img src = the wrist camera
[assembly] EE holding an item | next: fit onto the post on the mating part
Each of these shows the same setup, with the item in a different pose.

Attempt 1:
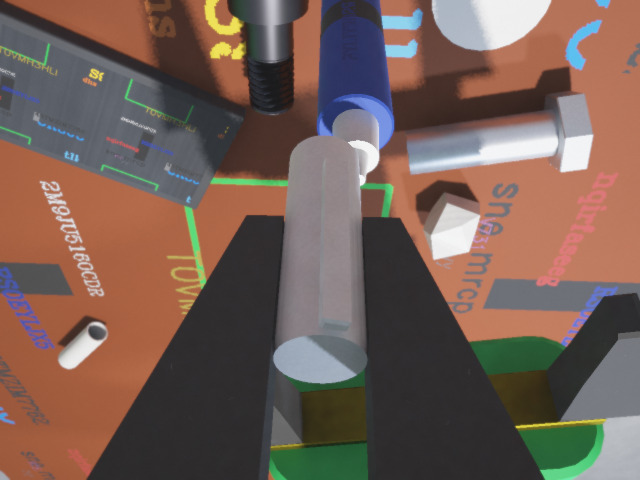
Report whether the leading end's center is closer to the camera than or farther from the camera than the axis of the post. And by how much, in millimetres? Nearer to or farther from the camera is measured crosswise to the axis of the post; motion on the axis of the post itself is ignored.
5.7 mm closer
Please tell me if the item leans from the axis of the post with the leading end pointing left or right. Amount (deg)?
0°
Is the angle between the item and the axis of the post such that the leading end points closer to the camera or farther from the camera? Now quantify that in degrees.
0°
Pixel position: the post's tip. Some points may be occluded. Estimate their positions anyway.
[357, 180]
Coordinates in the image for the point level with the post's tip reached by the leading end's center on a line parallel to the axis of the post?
[324, 161]
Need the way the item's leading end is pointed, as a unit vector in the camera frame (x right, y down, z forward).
[0.02, -0.73, 0.68]
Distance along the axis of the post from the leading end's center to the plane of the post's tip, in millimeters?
0.2 mm

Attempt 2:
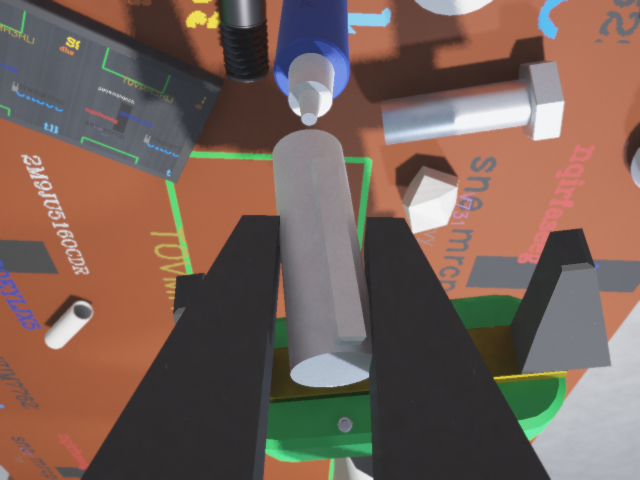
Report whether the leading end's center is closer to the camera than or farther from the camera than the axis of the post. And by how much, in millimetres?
0.1 mm farther
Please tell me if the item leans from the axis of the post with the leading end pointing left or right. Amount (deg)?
8° left
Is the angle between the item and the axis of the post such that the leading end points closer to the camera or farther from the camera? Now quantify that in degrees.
7° closer
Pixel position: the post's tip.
[309, 119]
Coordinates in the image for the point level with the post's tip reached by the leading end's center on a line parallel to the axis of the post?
[309, 119]
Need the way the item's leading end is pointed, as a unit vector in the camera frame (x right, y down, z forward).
[-0.11, -0.81, 0.57]
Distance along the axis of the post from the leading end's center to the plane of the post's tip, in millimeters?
12.6 mm

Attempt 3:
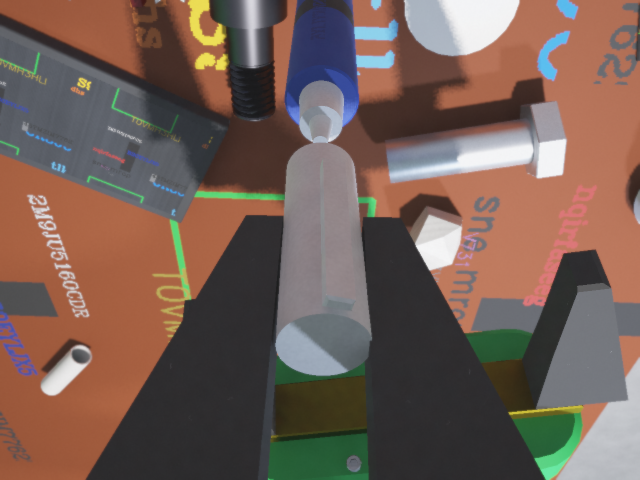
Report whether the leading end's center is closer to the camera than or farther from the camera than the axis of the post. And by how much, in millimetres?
1.7 mm farther
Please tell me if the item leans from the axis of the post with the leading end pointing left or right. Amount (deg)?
2° left
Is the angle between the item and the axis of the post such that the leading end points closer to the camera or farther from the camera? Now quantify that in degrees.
2° farther
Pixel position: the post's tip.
[320, 142]
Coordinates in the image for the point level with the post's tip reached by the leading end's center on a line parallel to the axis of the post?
[321, 148]
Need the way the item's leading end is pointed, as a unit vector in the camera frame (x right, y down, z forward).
[-0.01, -0.64, 0.77]
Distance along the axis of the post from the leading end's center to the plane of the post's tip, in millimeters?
9.2 mm
